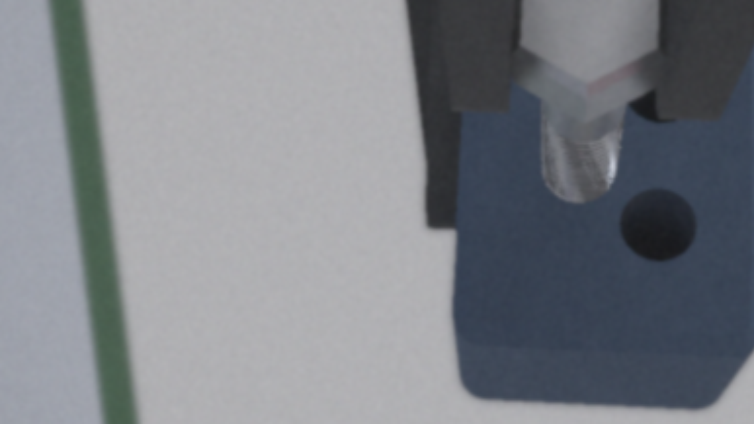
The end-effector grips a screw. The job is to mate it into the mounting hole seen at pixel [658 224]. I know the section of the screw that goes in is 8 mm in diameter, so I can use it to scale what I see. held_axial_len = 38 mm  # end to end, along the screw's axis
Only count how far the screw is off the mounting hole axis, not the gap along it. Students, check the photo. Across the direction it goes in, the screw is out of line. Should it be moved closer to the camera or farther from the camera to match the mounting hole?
Closer
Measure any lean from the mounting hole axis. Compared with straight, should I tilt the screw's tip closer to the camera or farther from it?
Closer to the camera.
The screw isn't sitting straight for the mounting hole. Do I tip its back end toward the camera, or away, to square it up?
Away
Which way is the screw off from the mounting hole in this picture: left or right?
left
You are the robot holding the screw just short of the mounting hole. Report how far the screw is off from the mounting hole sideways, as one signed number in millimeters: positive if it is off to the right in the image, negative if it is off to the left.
-9.8 mm
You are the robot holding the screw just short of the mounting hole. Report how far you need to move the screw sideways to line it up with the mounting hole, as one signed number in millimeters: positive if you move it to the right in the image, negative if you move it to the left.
+9.8 mm
